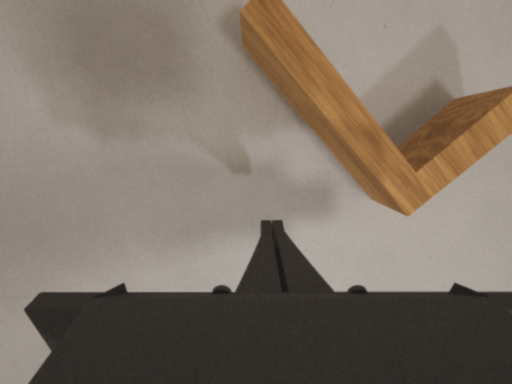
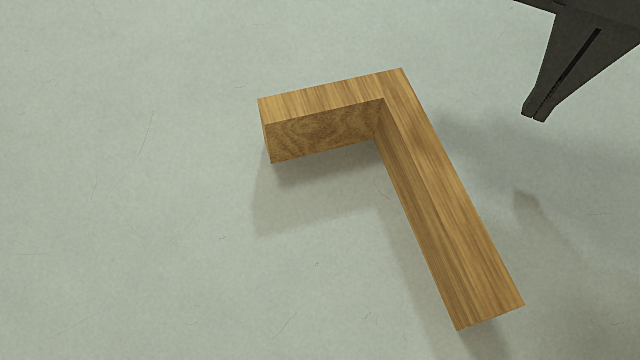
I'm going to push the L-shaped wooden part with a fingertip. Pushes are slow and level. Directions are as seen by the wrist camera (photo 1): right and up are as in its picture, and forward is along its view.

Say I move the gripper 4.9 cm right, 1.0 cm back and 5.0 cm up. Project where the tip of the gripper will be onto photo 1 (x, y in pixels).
(385, 116)

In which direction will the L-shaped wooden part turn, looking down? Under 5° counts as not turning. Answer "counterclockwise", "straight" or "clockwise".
straight

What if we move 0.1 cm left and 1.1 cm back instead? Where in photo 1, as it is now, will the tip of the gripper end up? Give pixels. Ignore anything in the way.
(269, 231)

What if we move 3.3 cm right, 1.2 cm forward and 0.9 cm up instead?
(331, 206)

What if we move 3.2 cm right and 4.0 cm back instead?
(383, 247)

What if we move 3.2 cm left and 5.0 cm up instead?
(204, 123)
